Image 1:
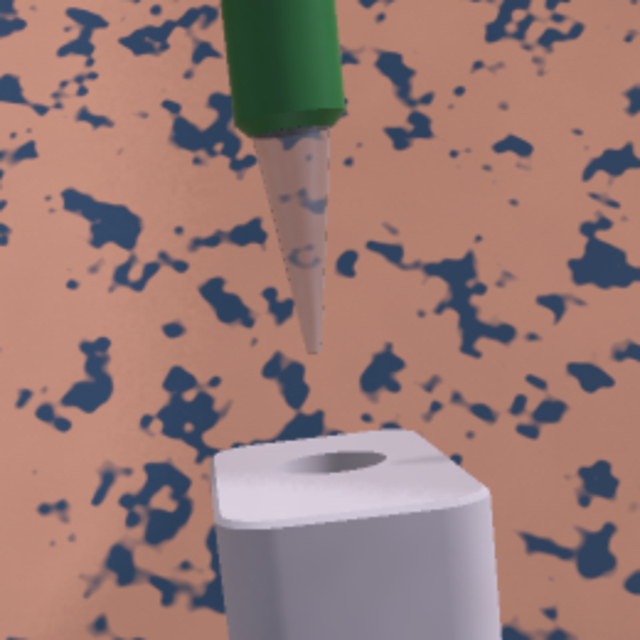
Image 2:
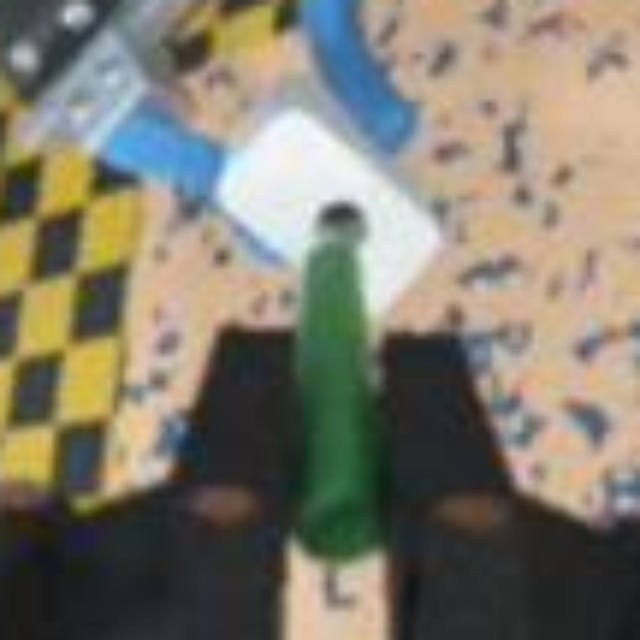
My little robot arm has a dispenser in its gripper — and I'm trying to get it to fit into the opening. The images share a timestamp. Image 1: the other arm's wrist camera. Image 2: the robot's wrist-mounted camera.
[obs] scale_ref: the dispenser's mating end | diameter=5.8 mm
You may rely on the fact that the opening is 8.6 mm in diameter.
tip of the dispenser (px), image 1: (314, 352)
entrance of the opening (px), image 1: (331, 462)
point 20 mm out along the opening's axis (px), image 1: (306, 206)
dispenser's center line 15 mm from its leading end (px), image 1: (292, 149)
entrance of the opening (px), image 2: (341, 227)
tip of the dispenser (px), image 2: (330, 230)
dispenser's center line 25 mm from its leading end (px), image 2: (332, 290)
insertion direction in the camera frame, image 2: [0.07, -0.28, 0.96]
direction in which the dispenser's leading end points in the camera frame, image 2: [0.07, -0.28, 0.96]
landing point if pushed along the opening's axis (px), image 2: (330, 211)
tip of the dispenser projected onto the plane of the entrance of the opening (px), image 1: (326, 470)

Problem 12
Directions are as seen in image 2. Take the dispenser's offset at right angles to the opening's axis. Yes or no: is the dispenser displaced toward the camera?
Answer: Yes

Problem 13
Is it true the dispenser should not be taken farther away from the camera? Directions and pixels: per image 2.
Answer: No

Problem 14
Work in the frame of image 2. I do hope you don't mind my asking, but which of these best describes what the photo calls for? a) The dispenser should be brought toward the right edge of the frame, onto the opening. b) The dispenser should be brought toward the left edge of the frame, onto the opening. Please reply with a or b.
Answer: a

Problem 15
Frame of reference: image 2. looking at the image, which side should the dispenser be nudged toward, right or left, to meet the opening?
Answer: right

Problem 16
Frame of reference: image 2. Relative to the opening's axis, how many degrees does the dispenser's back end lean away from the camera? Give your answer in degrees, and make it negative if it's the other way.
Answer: 0

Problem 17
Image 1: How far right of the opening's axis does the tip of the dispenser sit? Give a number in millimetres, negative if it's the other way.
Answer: -0.5

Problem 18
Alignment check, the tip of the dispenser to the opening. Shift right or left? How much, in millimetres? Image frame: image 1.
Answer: 0.5 mm right
